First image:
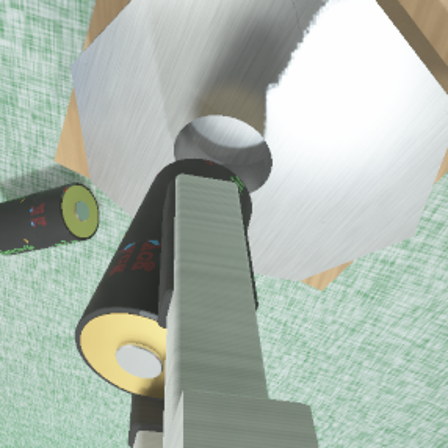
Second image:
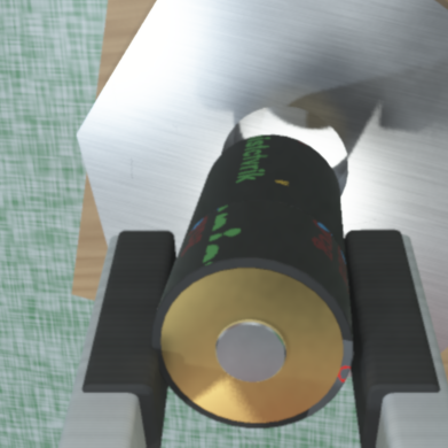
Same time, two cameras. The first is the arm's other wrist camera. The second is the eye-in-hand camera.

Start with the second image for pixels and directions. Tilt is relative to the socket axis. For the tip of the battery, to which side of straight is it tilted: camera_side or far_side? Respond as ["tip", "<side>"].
["tip", "far_side"]

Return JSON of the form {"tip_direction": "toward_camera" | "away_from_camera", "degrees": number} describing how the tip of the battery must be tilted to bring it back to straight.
{"tip_direction": "toward_camera", "degrees": 2}

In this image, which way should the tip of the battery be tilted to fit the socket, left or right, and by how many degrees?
Right, 5 degrees

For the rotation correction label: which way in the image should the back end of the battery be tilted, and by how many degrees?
Left, 5°

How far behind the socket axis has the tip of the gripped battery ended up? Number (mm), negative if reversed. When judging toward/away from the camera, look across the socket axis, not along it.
-1.6
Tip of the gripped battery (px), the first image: (200, 202)
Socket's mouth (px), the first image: (221, 158)
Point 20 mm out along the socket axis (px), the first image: (208, 195)
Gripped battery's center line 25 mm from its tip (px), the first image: (180, 254)
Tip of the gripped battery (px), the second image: (272, 198)
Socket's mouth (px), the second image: (283, 168)
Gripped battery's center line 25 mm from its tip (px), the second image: (265, 246)
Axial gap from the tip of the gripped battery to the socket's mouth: 24.3 mm
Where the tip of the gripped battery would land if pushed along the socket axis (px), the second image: (284, 163)
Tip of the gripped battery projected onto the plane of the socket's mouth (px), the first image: (217, 156)
